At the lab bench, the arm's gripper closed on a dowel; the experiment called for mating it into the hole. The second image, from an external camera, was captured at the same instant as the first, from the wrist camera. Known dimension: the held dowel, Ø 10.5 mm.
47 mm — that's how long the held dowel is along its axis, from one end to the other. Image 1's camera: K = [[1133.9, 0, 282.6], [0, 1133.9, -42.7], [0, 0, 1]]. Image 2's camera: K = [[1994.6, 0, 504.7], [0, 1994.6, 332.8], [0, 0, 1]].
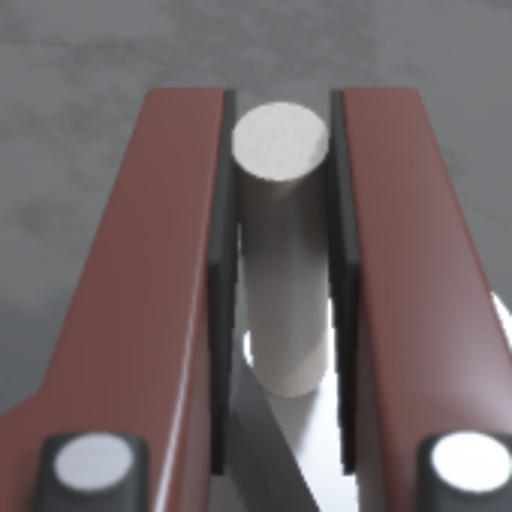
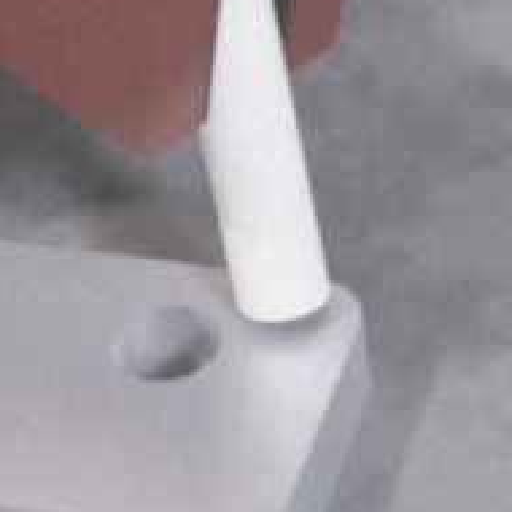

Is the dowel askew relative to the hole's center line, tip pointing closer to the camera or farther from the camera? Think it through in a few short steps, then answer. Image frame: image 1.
If it were straight, the dowel would be seen about 41° from end-on
It's seen about 28° from end-on
Its back end leans 41 - 28 = 13° closer to the camera, so its tip points farther from the camera
Answer: Farther
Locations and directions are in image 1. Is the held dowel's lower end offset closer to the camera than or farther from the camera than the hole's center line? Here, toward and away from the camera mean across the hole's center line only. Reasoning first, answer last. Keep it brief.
Image 1: tip at (290, 360), hole at (382, 419)
Image 2: tip at (284, 297), hole at (167, 342)
Let g be the gap along the axis, d the offset away from image 1's camera, and s the offset to the right in image 1
s ≈ -13.4 mm
In image 1 it looks 3.8 mm out along the axis: 0.64 g + 0.77 d + 0.05 s = 3.8
In image 2 it looks 2.3 mm out along the axis: 0.73 g - 0.61 d - 0.31 s = 2.3
Solving: g = 1.4 mm, d = 4.7 mm
Answer: Farther
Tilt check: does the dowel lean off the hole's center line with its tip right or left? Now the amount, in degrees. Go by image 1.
Right, 5°
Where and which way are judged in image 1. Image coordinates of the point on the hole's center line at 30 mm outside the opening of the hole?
(421, 249)
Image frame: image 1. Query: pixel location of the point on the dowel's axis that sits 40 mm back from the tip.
(281, 178)
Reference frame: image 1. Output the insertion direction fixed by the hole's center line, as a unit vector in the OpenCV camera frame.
[-0.11, 0.86, 0.49]
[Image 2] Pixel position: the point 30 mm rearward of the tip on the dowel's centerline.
(232, 55)
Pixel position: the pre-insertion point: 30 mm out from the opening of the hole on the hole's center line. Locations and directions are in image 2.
(121, 135)
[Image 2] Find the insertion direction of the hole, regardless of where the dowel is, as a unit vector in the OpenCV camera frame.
[0.04, 0.72, 0.70]
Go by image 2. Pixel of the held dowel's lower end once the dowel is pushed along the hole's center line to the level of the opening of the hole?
(285, 306)
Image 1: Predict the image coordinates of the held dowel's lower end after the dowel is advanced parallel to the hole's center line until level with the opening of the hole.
(288, 367)
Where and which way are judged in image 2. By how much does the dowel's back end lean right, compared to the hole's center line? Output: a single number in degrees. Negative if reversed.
-2
